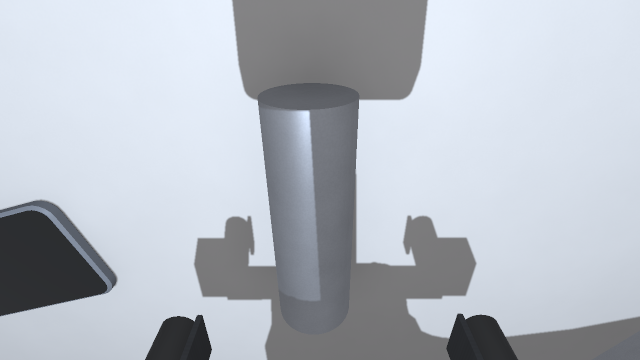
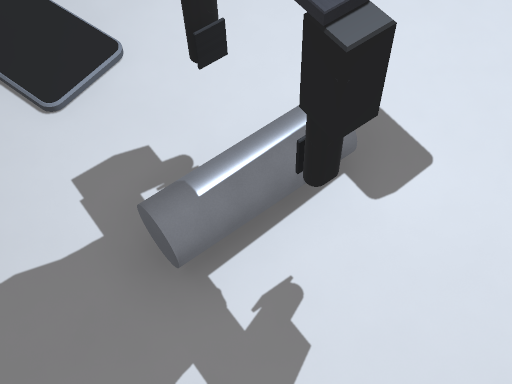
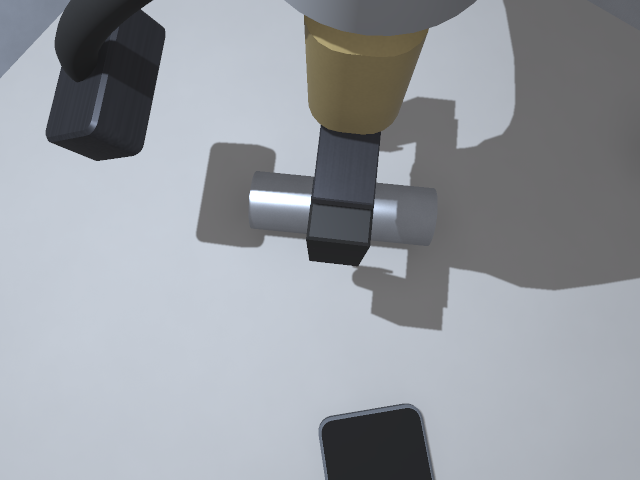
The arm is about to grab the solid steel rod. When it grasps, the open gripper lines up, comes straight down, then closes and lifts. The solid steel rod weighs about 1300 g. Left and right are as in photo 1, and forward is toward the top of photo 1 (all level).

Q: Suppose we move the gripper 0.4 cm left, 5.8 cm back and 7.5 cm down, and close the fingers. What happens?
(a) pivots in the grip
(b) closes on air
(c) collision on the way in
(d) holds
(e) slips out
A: a

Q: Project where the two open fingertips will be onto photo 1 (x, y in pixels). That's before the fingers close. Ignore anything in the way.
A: (253, 280) and (381, 279)

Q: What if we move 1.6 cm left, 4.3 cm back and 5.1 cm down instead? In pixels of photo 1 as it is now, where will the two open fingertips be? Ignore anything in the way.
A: (221, 295) and (370, 294)

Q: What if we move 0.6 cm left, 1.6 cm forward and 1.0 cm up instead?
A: (163, 328) and (453, 326)

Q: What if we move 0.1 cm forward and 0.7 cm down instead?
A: (214, 311) and (443, 310)

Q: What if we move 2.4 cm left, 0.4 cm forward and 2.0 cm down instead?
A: (156, 276) and (369, 275)
